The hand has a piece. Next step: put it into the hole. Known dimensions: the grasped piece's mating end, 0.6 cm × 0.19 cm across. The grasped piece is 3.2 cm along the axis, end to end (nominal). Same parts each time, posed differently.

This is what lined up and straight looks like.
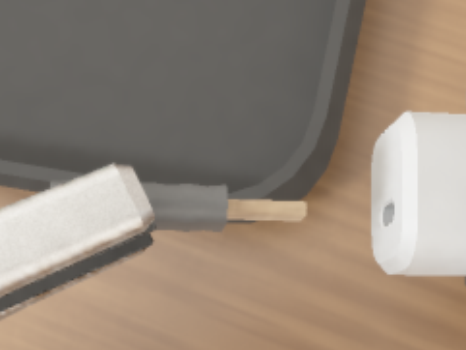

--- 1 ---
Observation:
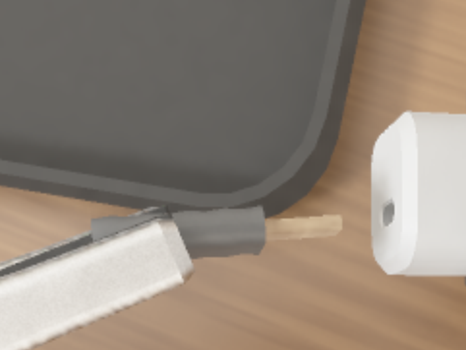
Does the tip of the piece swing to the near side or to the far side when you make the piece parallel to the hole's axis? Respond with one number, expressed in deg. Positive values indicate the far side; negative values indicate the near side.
0
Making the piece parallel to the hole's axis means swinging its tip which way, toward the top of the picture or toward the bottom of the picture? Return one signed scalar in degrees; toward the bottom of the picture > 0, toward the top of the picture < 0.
5
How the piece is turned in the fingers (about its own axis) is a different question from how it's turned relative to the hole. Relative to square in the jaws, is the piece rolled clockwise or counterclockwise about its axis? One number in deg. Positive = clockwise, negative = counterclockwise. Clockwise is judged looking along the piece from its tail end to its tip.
-17

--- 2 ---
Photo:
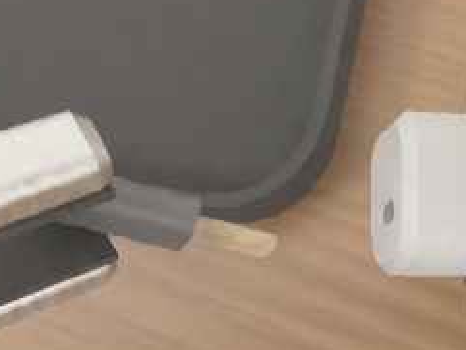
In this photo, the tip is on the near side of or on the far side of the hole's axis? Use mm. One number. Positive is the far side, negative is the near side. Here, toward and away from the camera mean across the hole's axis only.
-5.5
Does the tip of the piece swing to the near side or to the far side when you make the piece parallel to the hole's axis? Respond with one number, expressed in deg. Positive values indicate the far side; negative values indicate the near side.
-6
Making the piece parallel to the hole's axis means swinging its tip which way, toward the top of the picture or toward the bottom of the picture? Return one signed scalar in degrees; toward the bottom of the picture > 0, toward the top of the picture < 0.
-13
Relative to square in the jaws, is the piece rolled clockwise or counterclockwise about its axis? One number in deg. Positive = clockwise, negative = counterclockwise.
13

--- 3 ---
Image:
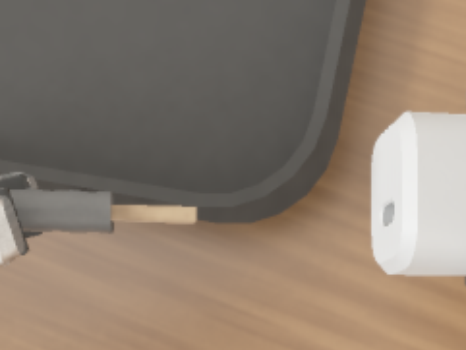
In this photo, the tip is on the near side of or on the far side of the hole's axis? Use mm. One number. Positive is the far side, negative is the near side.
1.1
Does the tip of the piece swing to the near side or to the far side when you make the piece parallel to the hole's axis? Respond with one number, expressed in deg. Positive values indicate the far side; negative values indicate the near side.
1
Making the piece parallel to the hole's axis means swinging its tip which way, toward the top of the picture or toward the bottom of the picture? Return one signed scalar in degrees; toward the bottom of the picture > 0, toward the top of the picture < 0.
0

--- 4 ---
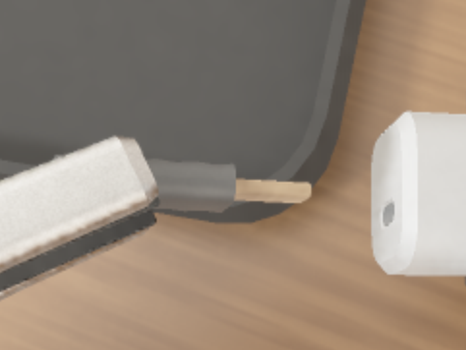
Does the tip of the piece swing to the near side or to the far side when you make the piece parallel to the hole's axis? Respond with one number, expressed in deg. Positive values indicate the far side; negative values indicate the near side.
-6
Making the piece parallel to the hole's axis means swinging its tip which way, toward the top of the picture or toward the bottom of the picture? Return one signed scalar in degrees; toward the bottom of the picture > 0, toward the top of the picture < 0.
-1
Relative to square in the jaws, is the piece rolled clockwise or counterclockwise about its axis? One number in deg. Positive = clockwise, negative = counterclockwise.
0

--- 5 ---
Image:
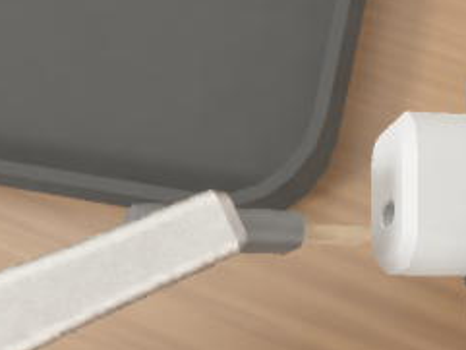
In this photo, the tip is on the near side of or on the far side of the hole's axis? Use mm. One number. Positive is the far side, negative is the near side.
2.3
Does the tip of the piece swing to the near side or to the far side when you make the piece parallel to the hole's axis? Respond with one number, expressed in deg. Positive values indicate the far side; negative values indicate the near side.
-8
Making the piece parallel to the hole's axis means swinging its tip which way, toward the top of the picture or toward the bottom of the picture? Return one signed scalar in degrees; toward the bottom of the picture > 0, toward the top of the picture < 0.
-1
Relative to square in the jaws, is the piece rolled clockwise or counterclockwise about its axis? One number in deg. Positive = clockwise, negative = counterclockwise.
0

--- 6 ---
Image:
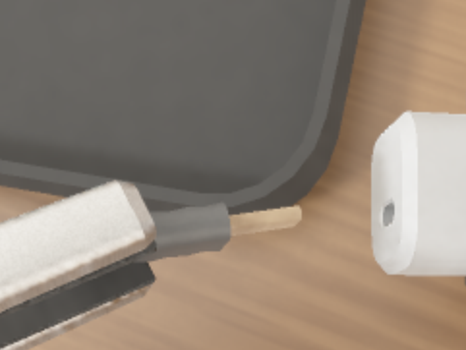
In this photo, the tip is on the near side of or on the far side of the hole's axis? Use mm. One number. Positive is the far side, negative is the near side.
3.8
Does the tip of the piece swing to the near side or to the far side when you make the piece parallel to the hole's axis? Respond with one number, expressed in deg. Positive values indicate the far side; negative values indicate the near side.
-7
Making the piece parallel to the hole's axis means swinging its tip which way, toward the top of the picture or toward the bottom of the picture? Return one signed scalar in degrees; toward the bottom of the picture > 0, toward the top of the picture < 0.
9
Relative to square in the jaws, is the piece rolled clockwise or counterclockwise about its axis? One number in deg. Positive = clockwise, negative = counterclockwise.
8
